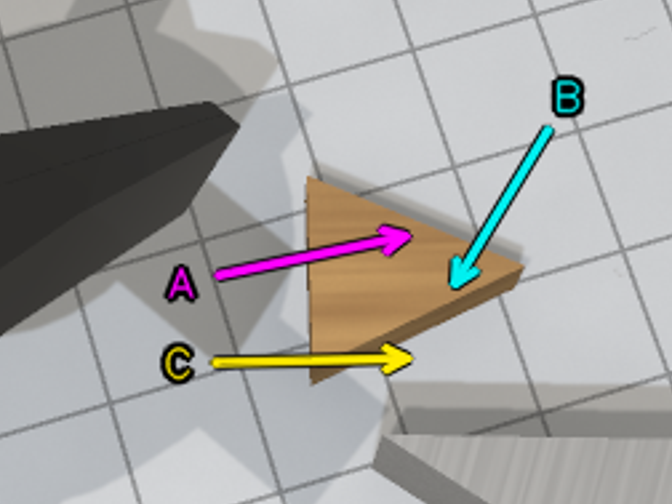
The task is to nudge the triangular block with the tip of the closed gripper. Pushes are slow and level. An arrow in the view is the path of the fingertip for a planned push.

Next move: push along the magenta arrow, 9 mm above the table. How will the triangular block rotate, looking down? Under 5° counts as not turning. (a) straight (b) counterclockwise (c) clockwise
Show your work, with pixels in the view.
The push goes from (218, 275) to (405, 236).
In the view, it goes mostly right.
The center of mass is at (379, 280).
The push's line passes above the center of mass.
Pushing right, above the center of mass, turns it clockwise.
Answer: c
